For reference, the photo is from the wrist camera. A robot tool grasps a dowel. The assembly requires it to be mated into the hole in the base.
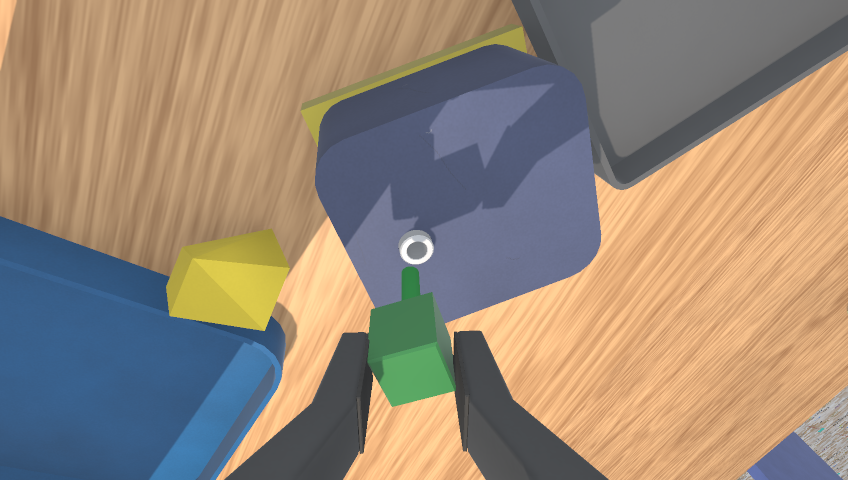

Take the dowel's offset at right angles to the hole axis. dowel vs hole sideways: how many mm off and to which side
3.5 mm, left
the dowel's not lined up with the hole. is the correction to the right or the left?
to the right
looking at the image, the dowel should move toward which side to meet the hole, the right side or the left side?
the right side
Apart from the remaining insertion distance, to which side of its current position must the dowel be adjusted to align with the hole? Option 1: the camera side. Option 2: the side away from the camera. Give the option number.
2
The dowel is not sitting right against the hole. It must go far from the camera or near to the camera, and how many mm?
Far from the camera, by 1.4 mm.
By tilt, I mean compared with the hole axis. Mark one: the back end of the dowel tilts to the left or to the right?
left
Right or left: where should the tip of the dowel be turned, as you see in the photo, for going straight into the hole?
left
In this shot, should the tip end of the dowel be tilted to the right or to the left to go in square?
It should be tilted to the left.
